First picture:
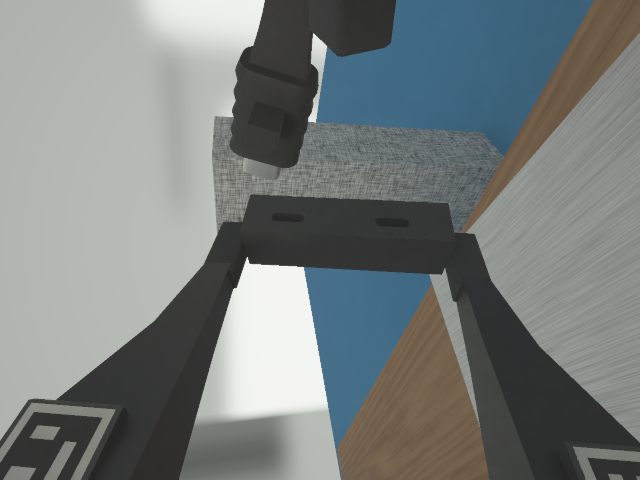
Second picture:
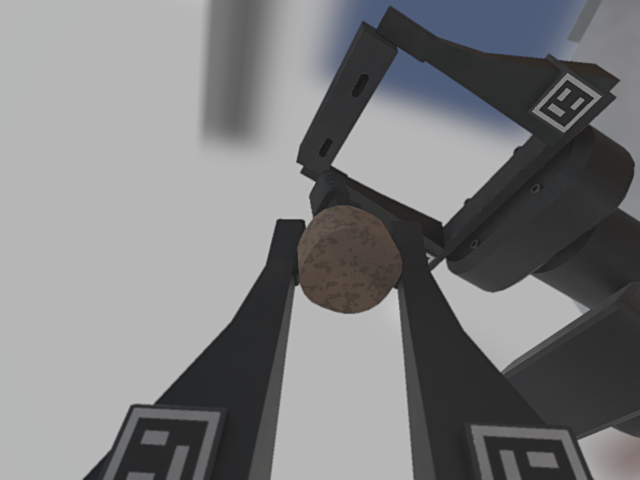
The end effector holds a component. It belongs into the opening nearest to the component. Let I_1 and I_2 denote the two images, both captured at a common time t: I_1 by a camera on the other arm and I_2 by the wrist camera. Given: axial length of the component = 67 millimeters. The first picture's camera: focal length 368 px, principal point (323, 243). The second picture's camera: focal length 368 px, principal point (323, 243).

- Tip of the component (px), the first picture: (260, 172)
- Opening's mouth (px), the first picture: (288, 216)
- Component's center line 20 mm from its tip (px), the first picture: (273, 102)
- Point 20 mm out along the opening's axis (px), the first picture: (281, 160)
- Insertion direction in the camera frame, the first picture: [0.01, 0.63, 0.77]
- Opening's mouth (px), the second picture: (325, 147)
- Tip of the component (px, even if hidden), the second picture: (324, 182)
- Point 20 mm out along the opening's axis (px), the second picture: (322, 172)
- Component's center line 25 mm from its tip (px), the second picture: (331, 206)
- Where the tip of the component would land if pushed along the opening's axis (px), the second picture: (326, 159)
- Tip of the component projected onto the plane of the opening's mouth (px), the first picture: (270, 223)
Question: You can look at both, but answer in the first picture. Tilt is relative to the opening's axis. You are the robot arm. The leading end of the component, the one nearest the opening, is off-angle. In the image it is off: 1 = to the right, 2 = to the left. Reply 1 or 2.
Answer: 2
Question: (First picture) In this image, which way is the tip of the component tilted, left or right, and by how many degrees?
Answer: Left, 15 degrees
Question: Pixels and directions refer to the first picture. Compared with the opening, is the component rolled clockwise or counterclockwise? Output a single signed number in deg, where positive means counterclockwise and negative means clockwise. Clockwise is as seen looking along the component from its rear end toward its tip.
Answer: -1
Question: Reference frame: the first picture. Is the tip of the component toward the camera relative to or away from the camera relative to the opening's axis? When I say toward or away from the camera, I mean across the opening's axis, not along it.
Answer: Toward
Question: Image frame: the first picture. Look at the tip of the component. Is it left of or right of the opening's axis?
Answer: Left
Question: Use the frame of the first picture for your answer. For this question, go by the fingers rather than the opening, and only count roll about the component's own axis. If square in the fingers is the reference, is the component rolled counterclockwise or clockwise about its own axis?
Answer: Clockwise
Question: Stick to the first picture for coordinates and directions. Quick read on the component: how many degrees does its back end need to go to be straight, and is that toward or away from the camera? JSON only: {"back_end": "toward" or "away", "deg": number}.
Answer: {"back_end": "away", "deg": 7}
